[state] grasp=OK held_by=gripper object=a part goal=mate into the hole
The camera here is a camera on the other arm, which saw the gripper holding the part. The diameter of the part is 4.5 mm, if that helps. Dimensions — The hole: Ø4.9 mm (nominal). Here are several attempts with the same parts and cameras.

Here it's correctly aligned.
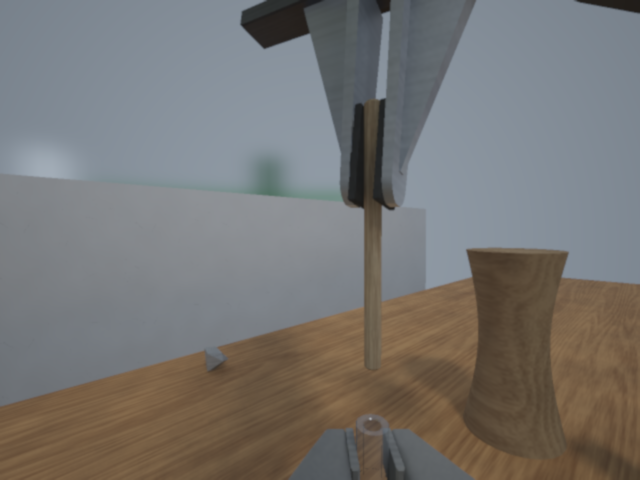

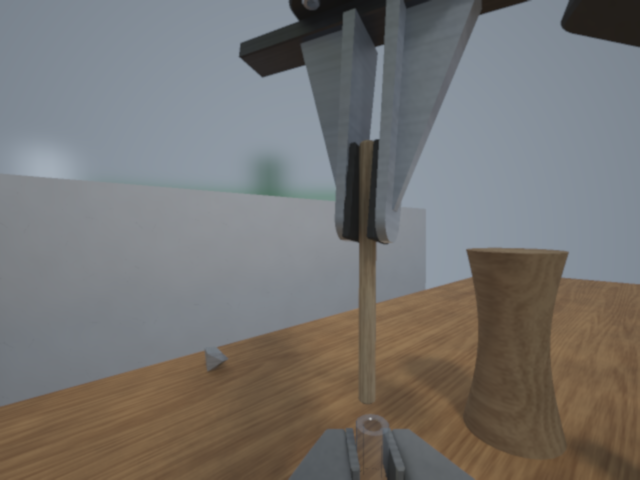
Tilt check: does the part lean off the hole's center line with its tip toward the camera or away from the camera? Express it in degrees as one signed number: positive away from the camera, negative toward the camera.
-3

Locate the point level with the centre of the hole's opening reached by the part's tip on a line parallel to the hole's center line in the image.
(366, 424)

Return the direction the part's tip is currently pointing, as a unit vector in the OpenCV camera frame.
[0.00, 1.00, 0.03]

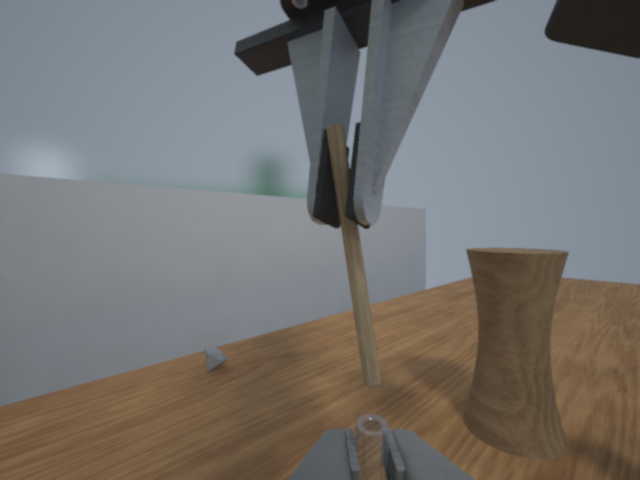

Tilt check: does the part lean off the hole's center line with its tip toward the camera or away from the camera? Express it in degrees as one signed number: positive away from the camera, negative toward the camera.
-3

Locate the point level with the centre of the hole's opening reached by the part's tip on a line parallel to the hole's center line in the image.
(372, 428)

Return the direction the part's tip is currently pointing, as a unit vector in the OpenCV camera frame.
[0.15, 0.99, -0.01]

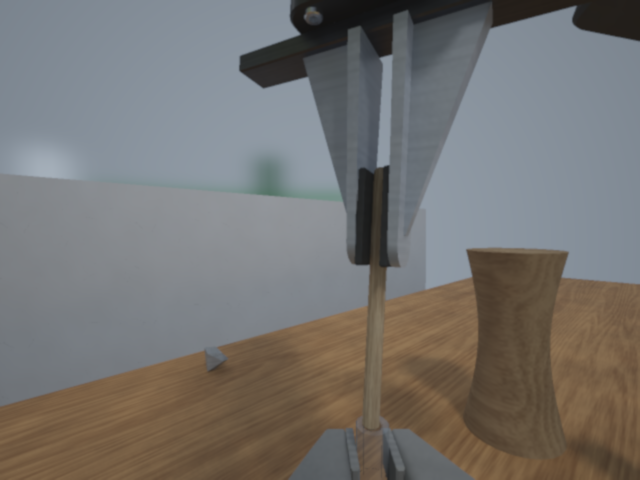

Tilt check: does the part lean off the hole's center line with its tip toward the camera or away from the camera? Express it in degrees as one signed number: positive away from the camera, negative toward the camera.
-5

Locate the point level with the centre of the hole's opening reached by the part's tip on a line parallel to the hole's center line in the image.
(370, 427)

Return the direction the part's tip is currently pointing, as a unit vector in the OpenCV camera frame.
[-0.05, 1.00, -0.01]

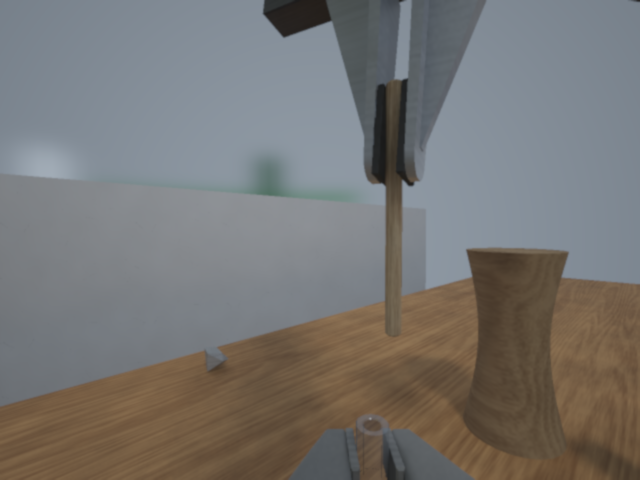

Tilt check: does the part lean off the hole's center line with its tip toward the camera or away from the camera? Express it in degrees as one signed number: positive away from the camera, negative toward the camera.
0

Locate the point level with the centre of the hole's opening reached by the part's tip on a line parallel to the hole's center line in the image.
(392, 411)

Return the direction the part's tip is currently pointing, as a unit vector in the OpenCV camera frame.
[0.01, 1.00, 0.07]

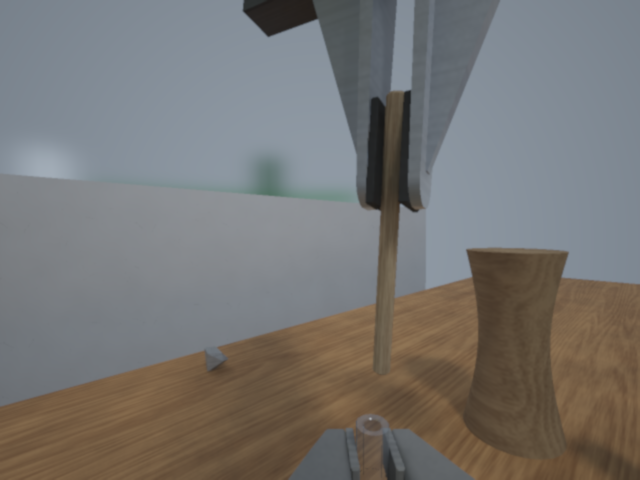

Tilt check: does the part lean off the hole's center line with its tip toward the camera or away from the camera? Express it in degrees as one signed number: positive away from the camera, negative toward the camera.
5

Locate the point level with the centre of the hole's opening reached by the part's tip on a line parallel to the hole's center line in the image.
(380, 426)

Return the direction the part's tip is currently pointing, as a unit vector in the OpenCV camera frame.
[-0.02, 0.98, 0.17]

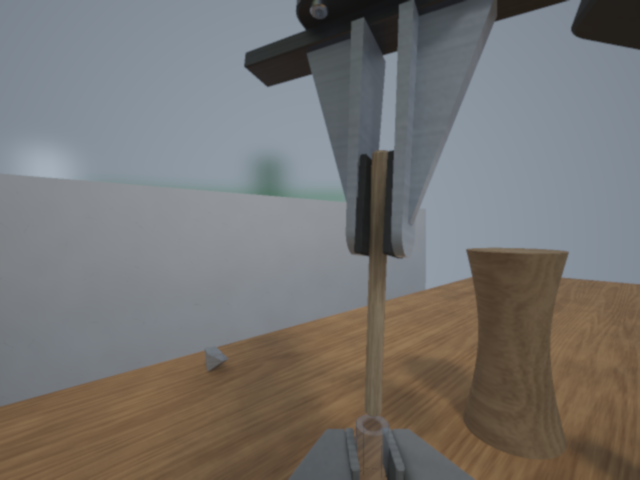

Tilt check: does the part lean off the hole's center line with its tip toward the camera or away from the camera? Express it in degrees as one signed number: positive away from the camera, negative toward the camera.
1

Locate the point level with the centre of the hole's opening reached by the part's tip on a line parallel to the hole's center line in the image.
(372, 423)

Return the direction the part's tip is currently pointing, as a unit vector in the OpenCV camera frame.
[-0.01, 0.99, 0.10]

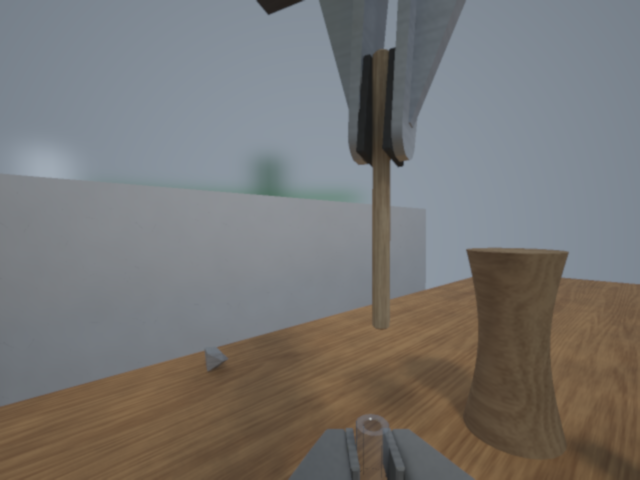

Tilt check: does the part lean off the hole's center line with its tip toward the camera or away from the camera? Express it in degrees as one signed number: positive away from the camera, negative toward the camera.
0

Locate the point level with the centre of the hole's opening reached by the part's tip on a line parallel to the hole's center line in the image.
(380, 426)

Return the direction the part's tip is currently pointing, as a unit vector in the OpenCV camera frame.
[0.01, 1.00, 0.07]
